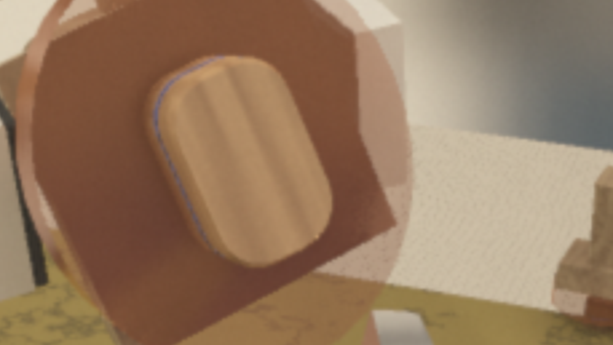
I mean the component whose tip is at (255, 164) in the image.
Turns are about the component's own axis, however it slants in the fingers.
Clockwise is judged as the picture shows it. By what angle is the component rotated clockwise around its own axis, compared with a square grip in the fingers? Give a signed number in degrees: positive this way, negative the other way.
-11
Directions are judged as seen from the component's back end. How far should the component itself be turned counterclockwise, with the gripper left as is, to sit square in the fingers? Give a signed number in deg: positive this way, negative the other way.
+11
